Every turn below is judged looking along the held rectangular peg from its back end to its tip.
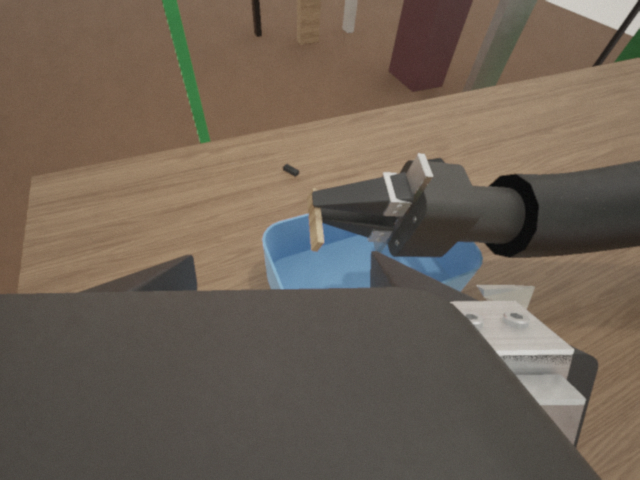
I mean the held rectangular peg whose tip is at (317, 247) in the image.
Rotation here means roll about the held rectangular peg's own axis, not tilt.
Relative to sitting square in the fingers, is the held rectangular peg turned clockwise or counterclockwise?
Counterclockwise
